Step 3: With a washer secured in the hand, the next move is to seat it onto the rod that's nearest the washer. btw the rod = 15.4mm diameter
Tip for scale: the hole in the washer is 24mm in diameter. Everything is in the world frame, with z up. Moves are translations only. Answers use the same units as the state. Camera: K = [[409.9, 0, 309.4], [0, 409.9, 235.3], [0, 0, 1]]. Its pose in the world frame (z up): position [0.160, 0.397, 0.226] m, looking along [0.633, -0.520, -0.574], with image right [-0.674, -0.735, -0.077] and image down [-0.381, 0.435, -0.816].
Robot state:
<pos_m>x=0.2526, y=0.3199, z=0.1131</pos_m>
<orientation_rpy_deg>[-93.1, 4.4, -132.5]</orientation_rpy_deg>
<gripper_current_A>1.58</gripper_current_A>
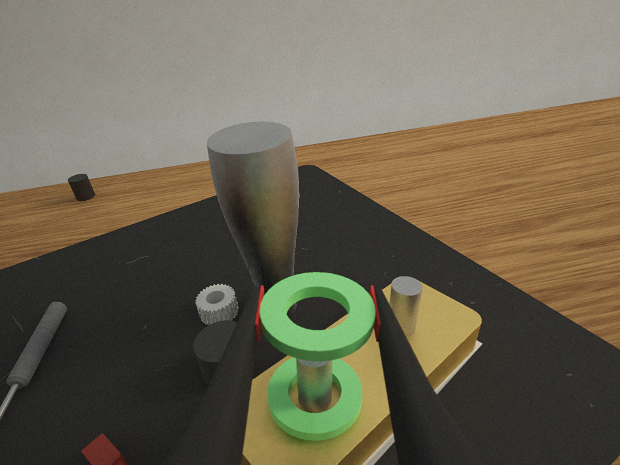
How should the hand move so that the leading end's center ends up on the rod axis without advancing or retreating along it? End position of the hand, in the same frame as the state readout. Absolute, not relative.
x=0.2573, y=0.3177, z=0.1129
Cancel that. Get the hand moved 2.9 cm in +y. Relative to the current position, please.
x=0.0000, y=0.0290, z=0.0000
